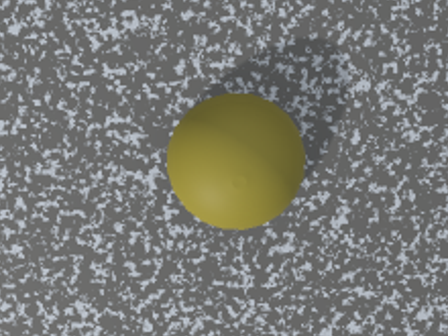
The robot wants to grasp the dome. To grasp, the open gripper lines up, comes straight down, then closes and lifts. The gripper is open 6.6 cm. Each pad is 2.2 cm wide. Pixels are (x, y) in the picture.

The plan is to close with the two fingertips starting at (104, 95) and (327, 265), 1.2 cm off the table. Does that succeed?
No.
